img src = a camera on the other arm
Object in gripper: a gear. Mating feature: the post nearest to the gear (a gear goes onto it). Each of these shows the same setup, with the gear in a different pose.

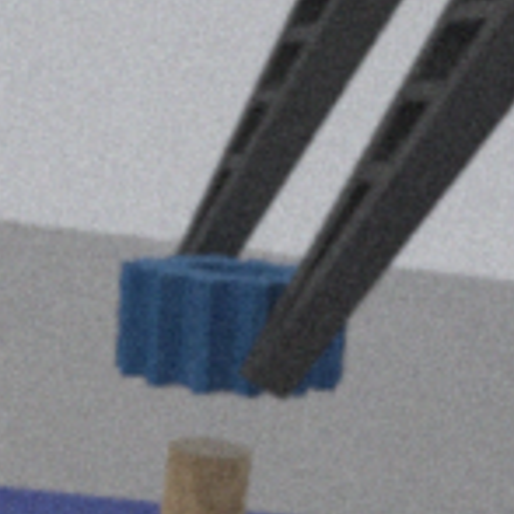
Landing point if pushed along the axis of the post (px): (219, 451)

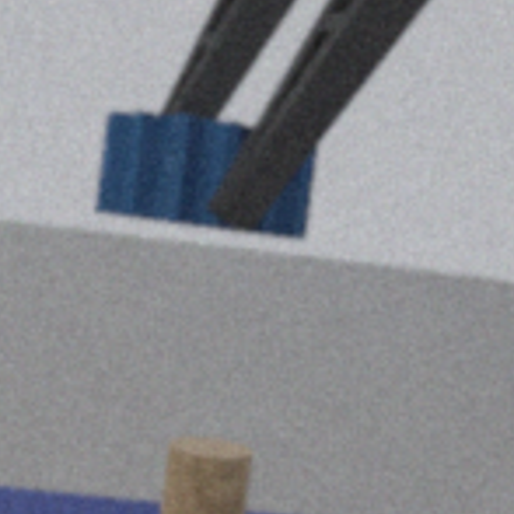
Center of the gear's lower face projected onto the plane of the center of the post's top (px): (177, 426)

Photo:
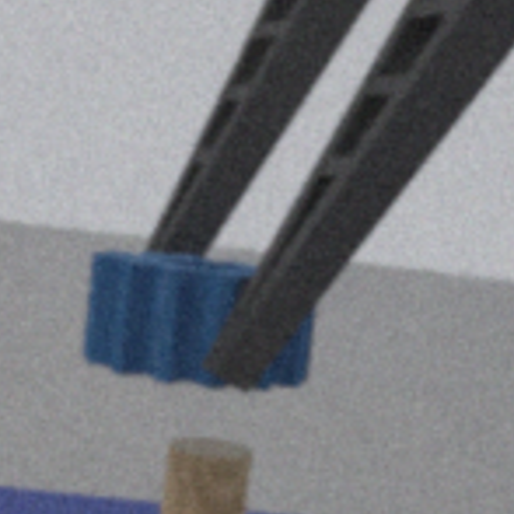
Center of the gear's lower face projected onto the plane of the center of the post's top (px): (186, 446)

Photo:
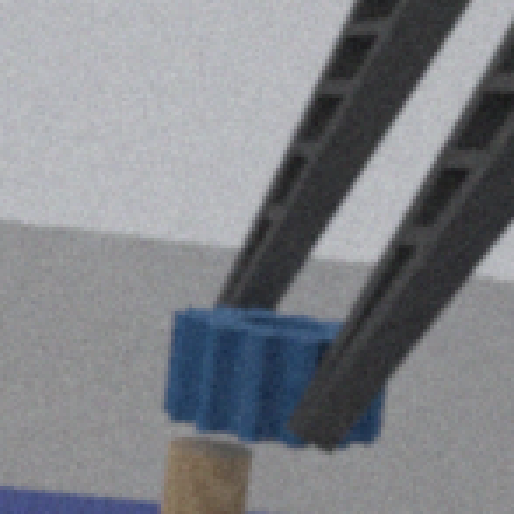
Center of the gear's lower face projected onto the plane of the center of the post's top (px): (268, 447)

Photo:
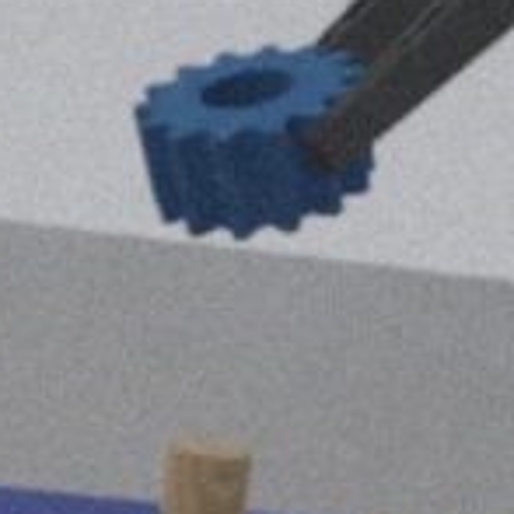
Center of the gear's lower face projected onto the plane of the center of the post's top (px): (233, 445)

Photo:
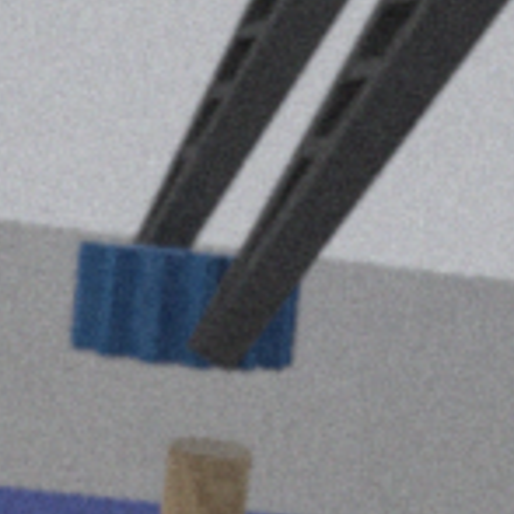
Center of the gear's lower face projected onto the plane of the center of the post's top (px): (171, 441)

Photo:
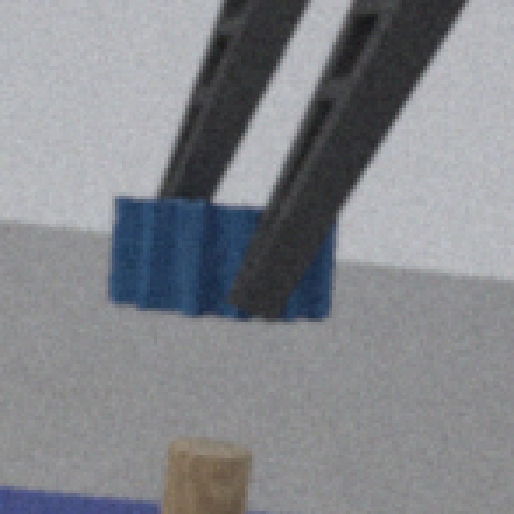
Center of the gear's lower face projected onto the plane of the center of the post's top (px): (203, 443)

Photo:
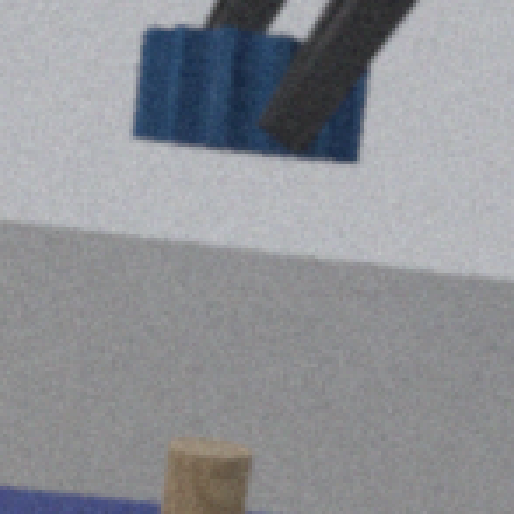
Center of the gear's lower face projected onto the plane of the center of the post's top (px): (210, 447)
